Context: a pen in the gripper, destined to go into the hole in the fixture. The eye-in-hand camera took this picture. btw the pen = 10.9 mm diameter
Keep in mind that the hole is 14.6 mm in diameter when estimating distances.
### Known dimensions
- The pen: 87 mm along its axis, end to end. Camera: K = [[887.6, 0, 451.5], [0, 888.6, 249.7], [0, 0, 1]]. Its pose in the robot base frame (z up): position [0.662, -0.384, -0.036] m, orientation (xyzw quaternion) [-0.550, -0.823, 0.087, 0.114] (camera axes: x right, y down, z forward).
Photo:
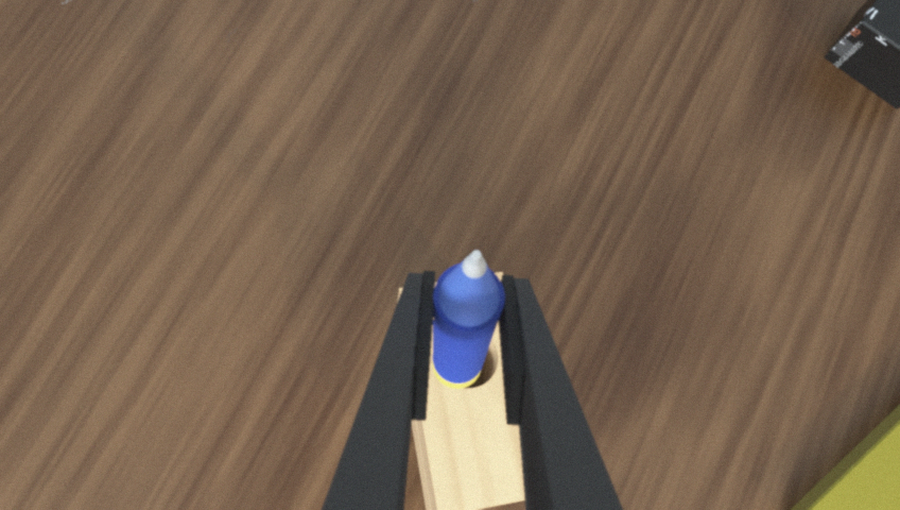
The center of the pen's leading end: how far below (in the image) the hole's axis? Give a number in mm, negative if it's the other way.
3.7
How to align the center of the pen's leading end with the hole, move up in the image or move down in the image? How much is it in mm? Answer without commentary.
up, 3.7 mm
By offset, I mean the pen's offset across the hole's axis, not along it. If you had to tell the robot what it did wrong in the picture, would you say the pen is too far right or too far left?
I'd say it's too far left.
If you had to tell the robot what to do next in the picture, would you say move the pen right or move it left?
I'd say move it right.
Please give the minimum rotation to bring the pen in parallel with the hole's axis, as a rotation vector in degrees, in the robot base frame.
[-4, -1, 0]
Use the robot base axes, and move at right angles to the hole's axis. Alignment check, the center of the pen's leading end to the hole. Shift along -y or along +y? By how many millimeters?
+y, 2.4 mm
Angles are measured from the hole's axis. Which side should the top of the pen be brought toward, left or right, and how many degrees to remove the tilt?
Right, 4°
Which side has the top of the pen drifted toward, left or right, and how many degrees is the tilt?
Left, 4°
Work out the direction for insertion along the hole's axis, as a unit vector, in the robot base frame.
[0.00, 0.00, -1.00]
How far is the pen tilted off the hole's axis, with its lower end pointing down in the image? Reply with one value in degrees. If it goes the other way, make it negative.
1
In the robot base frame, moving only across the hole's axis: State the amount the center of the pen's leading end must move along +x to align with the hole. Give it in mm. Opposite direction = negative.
-5.0
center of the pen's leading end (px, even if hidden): [457, 364]
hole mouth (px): [468, 357]
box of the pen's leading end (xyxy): [437, 345, 476, 384]
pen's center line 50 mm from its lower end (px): [465, 316]
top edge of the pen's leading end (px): [456, 345]
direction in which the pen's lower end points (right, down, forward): [-0.02, 0.29, 0.96]
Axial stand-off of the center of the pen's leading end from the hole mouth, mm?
Hard to tell when looking along the axis: about 0 to 20 mm. A look from the side would help.
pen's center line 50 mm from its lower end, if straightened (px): [485, 321]
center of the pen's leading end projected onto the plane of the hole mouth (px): [451, 373]
